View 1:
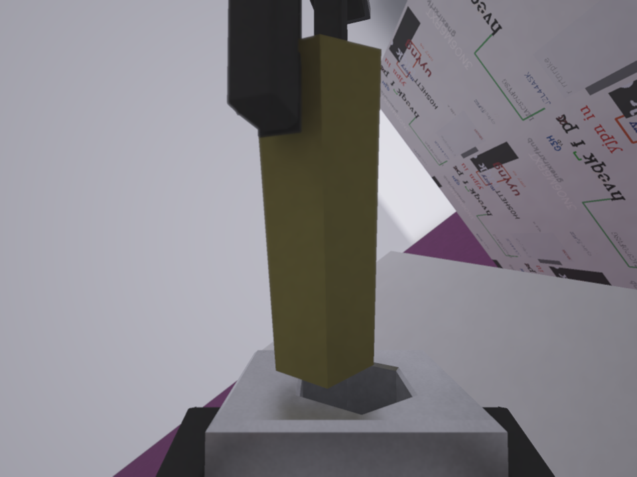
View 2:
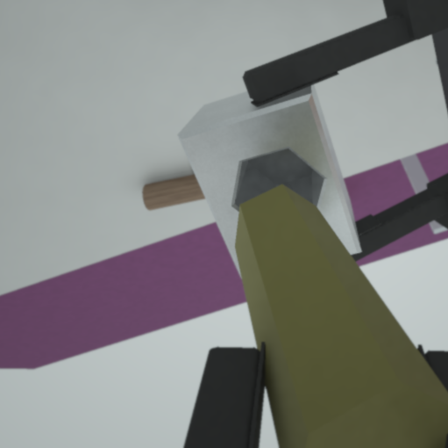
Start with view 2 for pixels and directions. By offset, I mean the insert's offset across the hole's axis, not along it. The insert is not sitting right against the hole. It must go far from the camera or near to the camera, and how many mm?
Near to the camera, by 9 mm.
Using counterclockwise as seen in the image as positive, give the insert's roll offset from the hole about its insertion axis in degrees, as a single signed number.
3
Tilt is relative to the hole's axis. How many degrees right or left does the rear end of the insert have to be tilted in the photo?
16° left.
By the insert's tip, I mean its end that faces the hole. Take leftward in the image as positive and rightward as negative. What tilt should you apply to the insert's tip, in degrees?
-16°
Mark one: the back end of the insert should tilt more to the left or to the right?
left
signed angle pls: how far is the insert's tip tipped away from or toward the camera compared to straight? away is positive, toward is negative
+6°
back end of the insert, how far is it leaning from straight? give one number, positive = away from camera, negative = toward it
-6°
